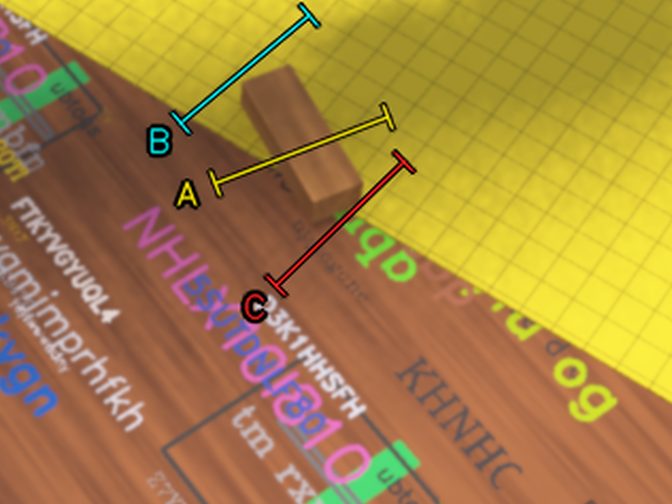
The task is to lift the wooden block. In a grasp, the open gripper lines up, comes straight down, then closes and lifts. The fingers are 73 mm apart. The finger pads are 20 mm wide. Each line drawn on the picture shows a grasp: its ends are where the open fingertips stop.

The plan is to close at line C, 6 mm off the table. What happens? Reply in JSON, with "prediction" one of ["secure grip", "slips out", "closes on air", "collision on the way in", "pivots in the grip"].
{"prediction": "slips out"}
